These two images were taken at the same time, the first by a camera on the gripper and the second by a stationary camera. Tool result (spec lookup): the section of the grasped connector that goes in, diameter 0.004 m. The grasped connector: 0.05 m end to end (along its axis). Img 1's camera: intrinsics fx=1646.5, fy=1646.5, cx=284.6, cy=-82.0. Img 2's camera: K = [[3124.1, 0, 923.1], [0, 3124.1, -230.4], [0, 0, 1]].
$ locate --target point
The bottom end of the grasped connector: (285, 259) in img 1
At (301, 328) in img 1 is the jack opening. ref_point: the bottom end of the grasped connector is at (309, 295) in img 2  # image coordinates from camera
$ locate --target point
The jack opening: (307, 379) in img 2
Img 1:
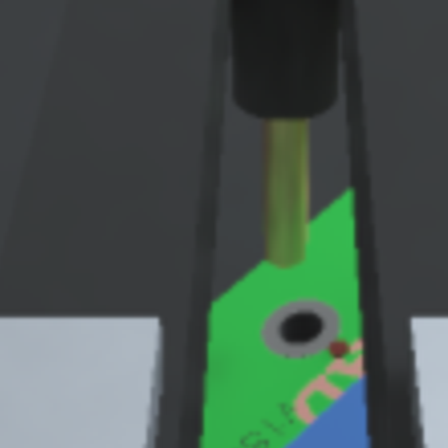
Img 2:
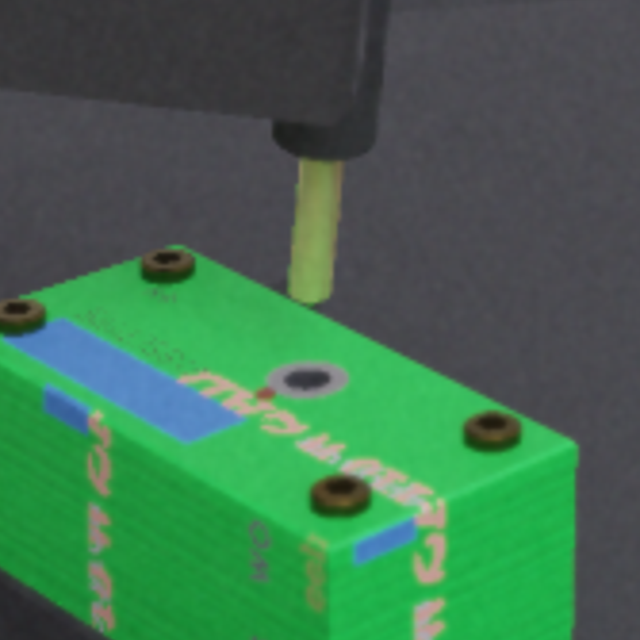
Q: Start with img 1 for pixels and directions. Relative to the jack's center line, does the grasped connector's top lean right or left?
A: Right

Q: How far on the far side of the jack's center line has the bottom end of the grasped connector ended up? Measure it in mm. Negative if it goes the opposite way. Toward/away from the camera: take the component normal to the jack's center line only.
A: 0.2

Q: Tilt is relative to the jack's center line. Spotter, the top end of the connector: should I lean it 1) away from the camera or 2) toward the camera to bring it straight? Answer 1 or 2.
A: 2
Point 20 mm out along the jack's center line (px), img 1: (265, 166)
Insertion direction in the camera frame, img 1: [0.17, 0.85, 0.49]
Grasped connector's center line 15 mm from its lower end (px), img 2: (322, 161)
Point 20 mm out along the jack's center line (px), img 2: (307, 185)
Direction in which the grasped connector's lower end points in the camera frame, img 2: [-0.16, 0.90, 0.41]
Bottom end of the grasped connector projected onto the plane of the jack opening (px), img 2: (309, 379)
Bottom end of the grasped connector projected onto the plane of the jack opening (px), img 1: (300, 327)

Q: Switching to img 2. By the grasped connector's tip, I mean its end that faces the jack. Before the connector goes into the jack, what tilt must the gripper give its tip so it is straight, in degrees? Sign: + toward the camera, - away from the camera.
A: +10°
